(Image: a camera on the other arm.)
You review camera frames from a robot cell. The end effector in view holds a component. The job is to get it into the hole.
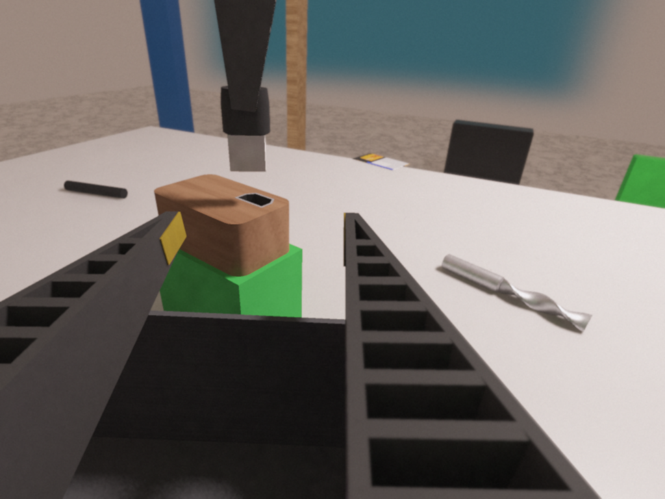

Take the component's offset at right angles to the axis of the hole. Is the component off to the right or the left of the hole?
It's off to the left.

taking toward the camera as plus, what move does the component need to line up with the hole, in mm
-3.1 mm
